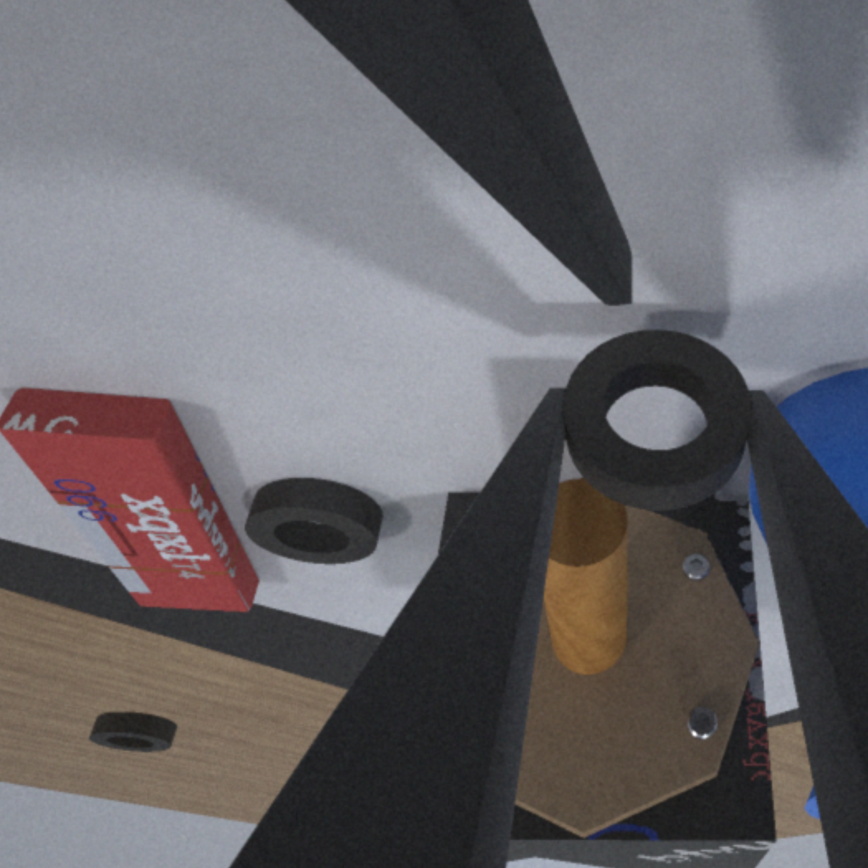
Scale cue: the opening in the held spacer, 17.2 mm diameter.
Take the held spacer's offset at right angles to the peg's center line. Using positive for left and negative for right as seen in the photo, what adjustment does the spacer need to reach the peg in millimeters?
+13 mm
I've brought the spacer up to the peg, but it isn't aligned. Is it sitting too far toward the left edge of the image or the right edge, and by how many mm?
The right edge, 13 mm
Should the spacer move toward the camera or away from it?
toward
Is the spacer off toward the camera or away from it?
away
